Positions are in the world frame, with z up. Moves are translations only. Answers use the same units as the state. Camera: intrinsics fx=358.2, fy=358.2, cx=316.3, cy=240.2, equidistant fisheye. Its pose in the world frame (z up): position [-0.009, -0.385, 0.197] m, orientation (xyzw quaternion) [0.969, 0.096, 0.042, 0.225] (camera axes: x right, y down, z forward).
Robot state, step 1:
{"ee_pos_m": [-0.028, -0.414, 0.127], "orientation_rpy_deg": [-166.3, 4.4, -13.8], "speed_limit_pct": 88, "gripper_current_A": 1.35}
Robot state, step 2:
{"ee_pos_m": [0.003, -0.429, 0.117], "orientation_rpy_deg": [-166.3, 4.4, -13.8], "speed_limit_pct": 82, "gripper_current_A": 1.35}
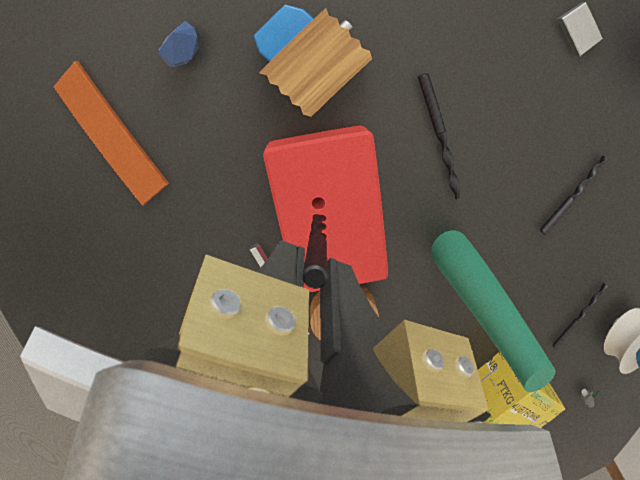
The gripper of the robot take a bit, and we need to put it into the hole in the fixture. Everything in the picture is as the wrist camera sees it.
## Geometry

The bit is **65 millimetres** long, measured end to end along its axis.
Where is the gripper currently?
[0.003, -0.429, 0.117]
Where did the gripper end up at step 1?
[-0.028, -0.414, 0.127]
